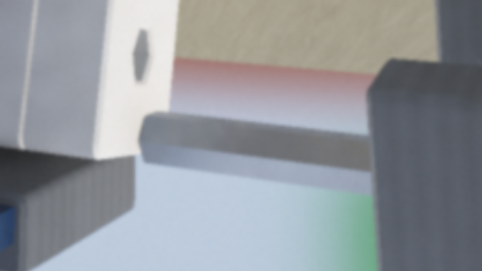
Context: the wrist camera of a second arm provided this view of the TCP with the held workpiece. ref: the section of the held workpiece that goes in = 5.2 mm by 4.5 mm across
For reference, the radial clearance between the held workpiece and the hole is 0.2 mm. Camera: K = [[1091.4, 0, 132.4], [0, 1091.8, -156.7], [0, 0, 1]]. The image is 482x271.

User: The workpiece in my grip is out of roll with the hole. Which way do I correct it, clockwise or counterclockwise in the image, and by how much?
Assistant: Clockwise, by 9°.

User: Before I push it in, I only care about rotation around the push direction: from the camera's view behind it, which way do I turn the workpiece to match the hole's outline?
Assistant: Clockwise

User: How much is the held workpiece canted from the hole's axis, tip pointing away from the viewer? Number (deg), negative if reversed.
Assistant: 7

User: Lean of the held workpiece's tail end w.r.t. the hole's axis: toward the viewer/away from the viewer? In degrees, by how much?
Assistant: 7 degrees toward

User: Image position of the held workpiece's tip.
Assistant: x=148, y=136

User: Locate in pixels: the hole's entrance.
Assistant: x=143, y=55

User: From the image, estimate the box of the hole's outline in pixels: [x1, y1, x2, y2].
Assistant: [134, 28, 152, 81]

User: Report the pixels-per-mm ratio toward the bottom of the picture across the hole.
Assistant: 10.4

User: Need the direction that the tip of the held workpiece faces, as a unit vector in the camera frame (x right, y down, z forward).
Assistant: [-0.89, 0.01, 0.46]

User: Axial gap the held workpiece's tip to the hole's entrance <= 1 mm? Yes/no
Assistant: Yes

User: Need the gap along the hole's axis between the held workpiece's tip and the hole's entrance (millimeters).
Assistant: 0.9

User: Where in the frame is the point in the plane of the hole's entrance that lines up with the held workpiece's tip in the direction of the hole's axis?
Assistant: x=139, y=134

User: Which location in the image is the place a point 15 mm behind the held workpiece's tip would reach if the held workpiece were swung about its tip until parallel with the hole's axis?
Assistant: x=302, y=155

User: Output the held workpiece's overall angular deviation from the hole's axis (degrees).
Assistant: 7
